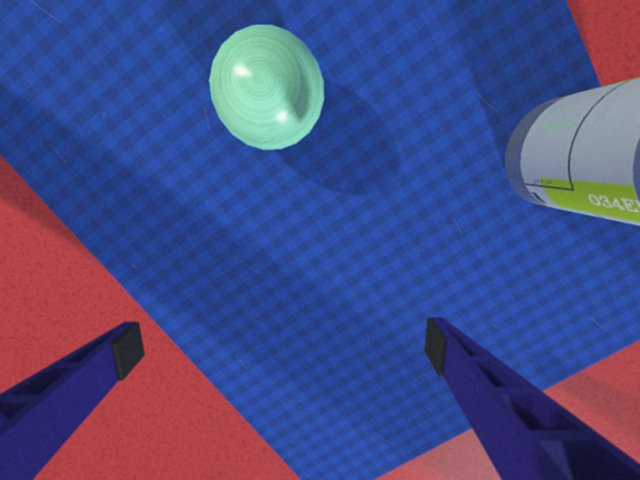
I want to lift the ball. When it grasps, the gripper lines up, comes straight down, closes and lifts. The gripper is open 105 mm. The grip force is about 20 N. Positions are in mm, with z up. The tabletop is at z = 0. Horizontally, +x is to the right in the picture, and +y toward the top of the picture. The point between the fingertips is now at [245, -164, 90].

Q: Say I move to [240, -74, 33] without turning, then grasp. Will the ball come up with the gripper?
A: Yes
